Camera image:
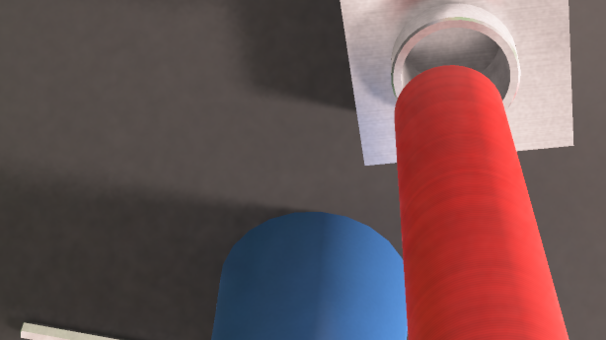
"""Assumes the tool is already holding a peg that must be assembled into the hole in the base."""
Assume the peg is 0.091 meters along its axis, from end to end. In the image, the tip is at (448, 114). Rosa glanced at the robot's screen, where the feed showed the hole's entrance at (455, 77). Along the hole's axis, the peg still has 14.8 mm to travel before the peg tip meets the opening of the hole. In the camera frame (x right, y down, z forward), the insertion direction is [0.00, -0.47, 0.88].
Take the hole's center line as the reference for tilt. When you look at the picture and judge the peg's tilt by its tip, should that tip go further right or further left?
The tip should go further right.
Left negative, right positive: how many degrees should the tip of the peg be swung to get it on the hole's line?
2°
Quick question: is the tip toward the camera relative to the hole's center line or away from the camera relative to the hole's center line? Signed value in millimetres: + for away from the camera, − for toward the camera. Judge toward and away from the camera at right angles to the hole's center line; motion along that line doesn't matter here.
-1
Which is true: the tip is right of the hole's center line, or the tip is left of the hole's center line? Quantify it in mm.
Left, 2 mm
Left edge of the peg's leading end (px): (394, 121)
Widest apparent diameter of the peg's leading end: 110 px
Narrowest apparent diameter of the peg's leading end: 96 px
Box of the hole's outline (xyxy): [401, 27, 510, 125]
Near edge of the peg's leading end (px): (443, 65)
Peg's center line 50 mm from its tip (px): (481, 309)
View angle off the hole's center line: 26 degrees
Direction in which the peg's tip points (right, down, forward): [-0.04, -0.47, 0.88]
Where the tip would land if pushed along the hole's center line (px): (445, 76)
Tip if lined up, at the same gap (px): (460, 116)
